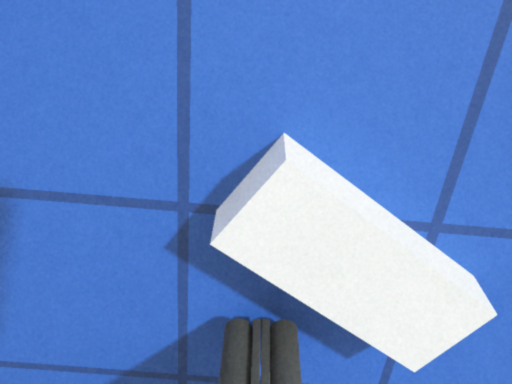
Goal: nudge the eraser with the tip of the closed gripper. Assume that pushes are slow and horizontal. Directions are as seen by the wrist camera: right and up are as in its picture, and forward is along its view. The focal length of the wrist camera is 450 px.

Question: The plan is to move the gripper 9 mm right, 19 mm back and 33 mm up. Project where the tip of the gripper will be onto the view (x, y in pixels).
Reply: [307, 205]

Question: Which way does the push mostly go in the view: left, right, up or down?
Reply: up

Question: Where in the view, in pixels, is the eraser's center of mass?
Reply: [354, 261]

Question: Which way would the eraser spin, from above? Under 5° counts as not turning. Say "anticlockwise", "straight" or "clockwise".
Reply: clockwise
